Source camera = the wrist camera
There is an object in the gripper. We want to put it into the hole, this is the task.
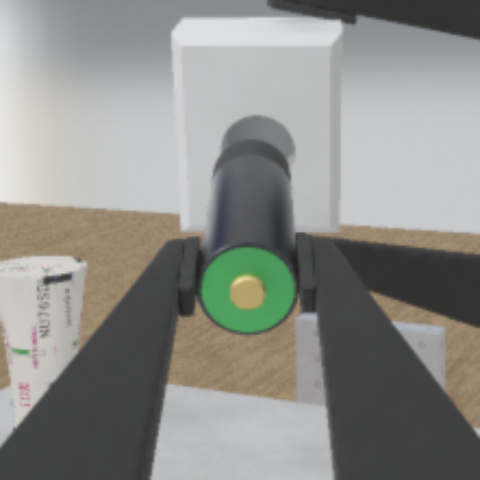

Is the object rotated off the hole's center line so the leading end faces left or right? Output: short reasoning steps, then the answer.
Leading end at (251, 176)
50 mm back along its center line: (247, 290)
If it were straight, that would be at (223, 288)
The difference has a component of 23.7 px right
At about 7.24 px/mm, that's 23.7 / 7.24 = 3.3 mm
Its rear end leans asin(3.3 / 50) = 4° that way, so its leading end points left
Final answer: left
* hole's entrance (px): (257, 151)
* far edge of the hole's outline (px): (249, 186)
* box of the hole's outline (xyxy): [220, 115, 295, 187]
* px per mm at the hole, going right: 5.1
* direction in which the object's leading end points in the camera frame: [-0.02, -0.36, 0.93]
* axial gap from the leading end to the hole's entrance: 15.3 mm
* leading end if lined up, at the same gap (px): (251, 175)
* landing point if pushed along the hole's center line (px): (257, 152)
